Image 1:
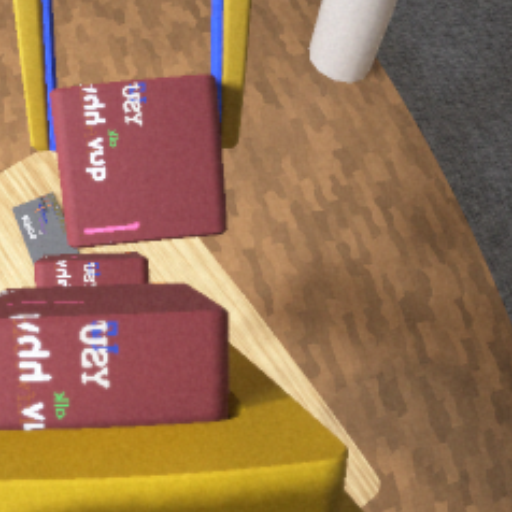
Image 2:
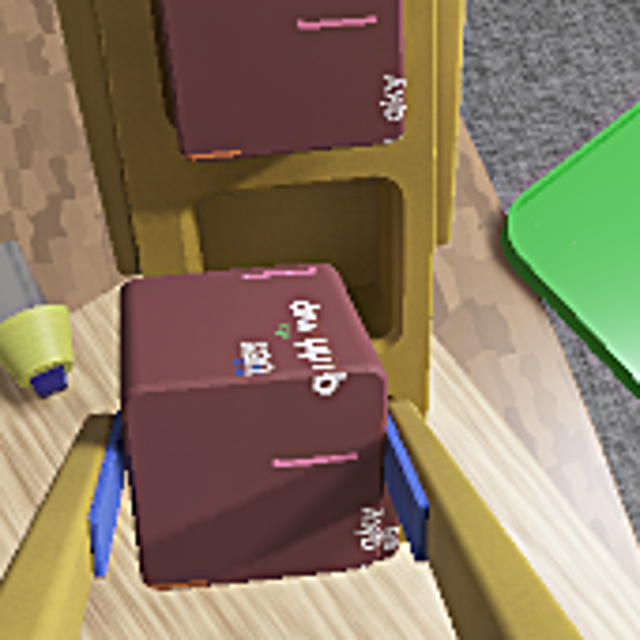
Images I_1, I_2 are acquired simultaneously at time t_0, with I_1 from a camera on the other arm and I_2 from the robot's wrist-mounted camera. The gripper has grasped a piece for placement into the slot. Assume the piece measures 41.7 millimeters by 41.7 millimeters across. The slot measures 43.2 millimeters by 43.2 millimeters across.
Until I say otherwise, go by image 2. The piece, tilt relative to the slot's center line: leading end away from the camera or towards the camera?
Away
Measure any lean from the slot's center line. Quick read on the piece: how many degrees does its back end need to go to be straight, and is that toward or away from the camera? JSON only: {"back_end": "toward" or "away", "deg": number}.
{"back_end": "away", "deg": 10}
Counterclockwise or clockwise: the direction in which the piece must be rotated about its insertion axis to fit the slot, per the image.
counterclockwise
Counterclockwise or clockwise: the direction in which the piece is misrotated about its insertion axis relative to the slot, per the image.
clockwise
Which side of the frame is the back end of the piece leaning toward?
Right
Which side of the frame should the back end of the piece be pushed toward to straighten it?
Left
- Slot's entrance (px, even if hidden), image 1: (94, 326)
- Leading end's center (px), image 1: (144, 226)
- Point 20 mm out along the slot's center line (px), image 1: (92, 258)
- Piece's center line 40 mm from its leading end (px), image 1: (130, 86)
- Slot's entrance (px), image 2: (297, 277)
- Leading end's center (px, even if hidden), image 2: (232, 365)
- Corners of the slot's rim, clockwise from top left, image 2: (187, 202), (394, 182), (394, 344), (209, 362)
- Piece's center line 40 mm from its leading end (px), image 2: (259, 486)
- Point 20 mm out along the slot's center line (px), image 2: (306, 333)
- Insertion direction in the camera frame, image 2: [-0.04, -0.59, 0.81]
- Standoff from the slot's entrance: 0.0287 m
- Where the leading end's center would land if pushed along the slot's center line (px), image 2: (227, 281)
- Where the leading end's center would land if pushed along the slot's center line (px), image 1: (147, 325)
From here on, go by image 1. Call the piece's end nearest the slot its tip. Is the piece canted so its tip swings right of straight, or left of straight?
Right
